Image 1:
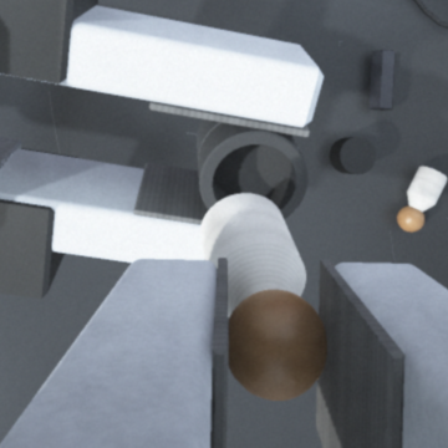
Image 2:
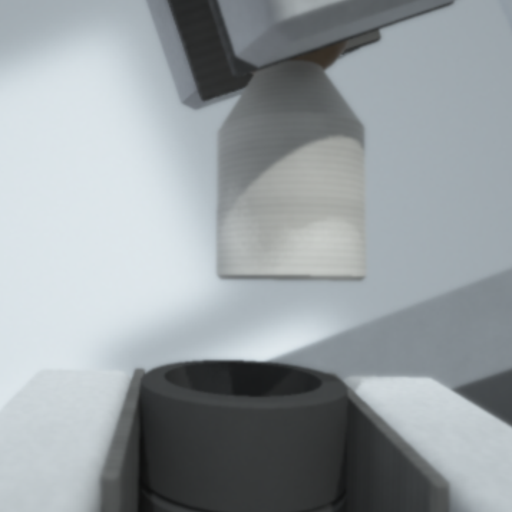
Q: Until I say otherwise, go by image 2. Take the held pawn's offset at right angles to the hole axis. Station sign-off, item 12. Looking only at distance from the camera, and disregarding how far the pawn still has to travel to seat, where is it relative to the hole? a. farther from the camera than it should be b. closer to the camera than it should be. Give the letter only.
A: b
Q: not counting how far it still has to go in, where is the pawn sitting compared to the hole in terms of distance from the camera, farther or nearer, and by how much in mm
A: nearer, 2.1 mm
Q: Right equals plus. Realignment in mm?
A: -4.8 mm
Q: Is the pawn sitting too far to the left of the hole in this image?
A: No
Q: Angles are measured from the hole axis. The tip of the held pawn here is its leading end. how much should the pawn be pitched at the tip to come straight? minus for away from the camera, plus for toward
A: -2.7°
